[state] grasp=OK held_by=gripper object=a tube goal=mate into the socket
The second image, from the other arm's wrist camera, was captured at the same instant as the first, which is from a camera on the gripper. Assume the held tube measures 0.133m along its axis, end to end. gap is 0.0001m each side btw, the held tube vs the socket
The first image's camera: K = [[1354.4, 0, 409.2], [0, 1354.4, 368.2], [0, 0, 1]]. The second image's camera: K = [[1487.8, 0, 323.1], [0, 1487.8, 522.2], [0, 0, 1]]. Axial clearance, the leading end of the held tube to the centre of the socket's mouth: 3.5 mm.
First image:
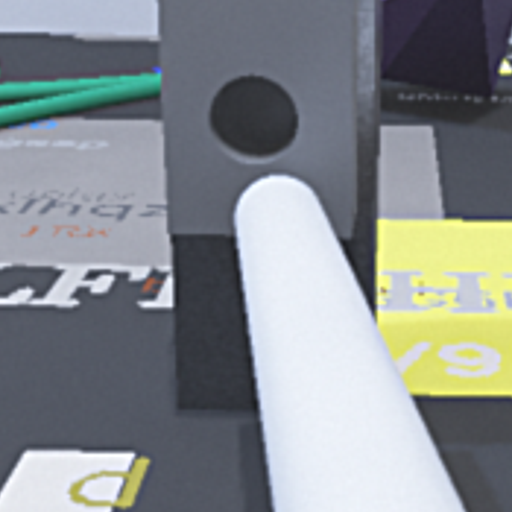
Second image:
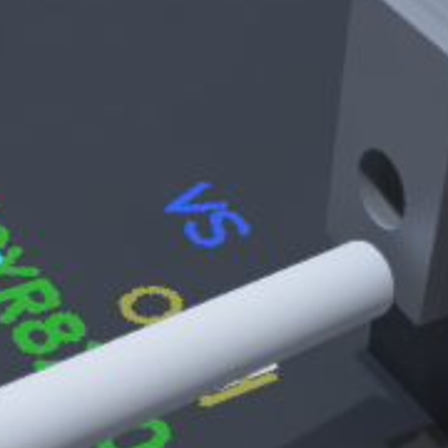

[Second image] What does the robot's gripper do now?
Tilt the tube's rear end 3° toward the top of the picture and 10° to the far side, pivoting on its leading end. Shift the tube 12.0 mm toward the top of the picture and 6.5 mm to the near side. Then push it straight in.
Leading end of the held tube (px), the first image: (279, 219)
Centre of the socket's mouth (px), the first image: (253, 120)
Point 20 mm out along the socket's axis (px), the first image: (234, 151)
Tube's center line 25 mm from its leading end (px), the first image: (290, 258)
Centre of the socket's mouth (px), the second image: (381, 189)
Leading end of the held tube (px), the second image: (366, 278)
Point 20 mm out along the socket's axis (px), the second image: (267, 225)
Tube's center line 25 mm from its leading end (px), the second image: (243, 332)
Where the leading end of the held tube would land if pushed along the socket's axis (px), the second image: (384, 272)
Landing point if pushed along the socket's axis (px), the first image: (281, 213)
